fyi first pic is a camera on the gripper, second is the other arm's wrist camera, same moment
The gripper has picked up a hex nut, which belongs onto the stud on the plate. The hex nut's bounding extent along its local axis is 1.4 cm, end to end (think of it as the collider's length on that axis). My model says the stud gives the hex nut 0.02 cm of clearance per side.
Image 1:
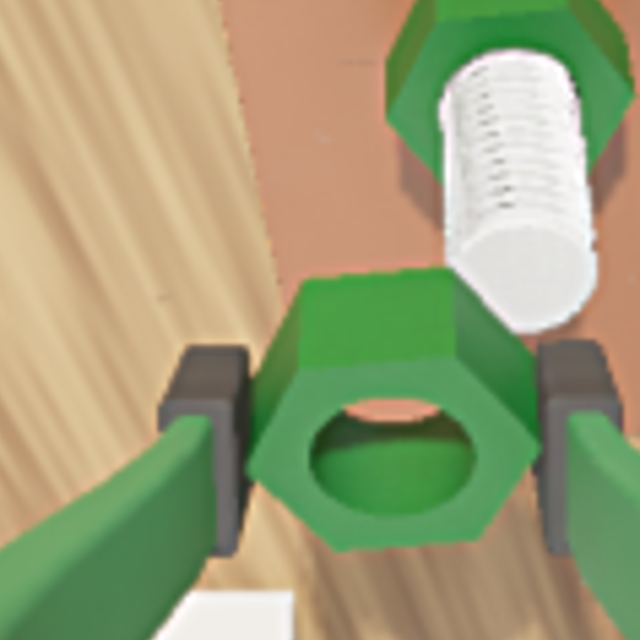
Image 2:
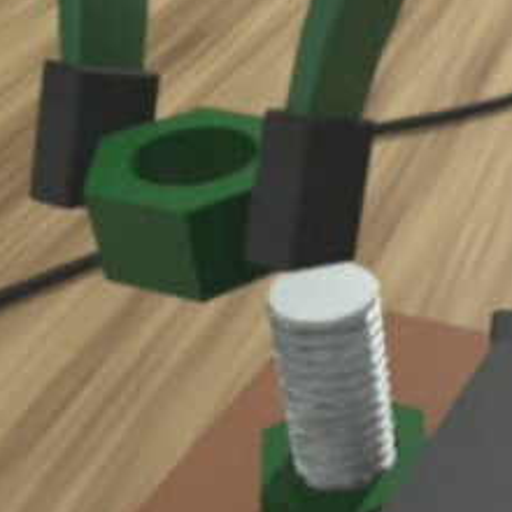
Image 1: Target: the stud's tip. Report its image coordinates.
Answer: [522, 280]

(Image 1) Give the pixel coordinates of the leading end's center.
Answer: [392, 364]

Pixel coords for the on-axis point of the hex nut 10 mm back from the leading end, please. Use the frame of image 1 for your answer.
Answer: [392, 433]

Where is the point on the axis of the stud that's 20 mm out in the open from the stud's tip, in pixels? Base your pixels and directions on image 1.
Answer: [532, 416]

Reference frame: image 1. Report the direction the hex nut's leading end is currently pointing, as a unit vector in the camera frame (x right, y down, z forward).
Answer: [0.01, -0.67, 0.74]

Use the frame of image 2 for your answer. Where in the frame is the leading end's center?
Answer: [210, 242]

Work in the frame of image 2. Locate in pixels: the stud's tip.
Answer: [321, 289]

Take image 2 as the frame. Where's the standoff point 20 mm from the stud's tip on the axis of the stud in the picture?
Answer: [302, 164]

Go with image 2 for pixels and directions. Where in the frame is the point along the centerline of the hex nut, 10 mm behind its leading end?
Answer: [198, 178]

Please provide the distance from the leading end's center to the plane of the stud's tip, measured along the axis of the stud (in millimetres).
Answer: 7

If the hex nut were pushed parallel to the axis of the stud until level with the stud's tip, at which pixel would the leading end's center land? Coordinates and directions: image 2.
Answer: [219, 285]

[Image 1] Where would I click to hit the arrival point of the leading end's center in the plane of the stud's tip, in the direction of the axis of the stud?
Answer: [392, 317]

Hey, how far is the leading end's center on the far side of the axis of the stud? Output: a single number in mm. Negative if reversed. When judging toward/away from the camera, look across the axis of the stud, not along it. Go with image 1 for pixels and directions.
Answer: 5

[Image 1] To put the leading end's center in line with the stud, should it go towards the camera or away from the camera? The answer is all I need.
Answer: towards

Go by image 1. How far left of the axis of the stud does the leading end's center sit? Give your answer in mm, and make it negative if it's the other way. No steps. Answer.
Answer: 14

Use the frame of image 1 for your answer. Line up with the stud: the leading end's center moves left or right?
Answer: right
